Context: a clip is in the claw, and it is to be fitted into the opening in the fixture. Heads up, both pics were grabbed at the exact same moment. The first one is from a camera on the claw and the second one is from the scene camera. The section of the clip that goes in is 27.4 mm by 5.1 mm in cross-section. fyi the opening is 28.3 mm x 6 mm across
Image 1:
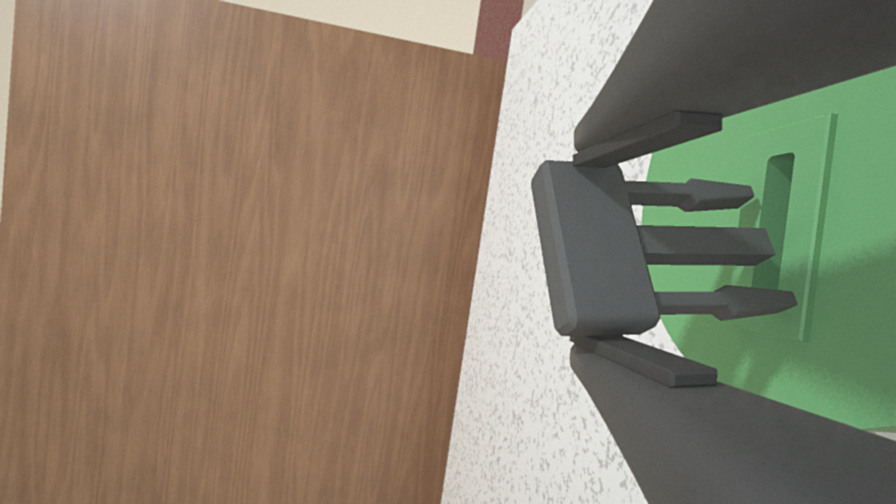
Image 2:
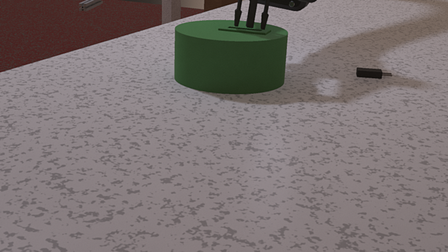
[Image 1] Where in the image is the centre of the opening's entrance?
[771, 228]

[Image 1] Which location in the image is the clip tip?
[762, 247]

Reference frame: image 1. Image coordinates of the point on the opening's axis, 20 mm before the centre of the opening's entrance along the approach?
[678, 213]

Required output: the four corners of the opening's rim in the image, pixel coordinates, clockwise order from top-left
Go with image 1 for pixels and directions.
[767, 156], [795, 151], [776, 304], [749, 300]

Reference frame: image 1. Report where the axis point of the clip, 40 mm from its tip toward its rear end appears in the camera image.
[562, 244]

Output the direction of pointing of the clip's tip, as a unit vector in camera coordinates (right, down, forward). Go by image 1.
[0.98, 0.01, 0.18]

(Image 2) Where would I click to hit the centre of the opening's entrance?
[244, 28]

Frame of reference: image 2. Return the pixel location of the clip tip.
[249, 27]

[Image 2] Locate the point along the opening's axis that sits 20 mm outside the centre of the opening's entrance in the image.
[246, 3]

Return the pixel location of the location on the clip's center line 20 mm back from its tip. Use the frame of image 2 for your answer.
[253, 2]

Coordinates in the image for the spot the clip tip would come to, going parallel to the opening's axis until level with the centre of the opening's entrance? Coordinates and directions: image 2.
[249, 29]

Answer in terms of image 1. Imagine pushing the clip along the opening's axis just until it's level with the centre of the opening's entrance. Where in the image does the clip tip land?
[769, 248]

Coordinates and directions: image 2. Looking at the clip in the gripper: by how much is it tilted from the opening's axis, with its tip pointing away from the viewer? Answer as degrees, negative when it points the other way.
2

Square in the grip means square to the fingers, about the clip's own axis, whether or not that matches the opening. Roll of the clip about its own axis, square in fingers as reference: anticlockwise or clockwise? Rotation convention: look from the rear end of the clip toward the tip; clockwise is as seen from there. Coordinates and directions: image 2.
anticlockwise

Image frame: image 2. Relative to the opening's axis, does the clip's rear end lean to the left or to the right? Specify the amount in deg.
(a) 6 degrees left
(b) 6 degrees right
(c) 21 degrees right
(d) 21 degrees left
b

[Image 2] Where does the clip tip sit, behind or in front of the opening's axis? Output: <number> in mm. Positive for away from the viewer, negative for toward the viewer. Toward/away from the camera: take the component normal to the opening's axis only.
-1.0

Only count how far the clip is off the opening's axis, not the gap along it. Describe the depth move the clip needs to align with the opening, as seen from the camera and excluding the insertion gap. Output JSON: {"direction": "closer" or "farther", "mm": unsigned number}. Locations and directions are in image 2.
{"direction": "farther", "mm": 1.0}

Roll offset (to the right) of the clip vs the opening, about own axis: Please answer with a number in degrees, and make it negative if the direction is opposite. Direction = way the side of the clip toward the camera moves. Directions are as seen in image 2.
26

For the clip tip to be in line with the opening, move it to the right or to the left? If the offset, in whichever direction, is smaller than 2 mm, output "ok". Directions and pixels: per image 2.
left

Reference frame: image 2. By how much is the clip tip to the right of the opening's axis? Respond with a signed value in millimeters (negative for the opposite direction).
3.6

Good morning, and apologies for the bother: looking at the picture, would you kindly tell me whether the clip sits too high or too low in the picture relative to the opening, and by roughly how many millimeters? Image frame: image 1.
Too low, by 3.7 mm

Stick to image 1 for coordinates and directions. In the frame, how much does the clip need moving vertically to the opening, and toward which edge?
3.7 mm, toward the top edge
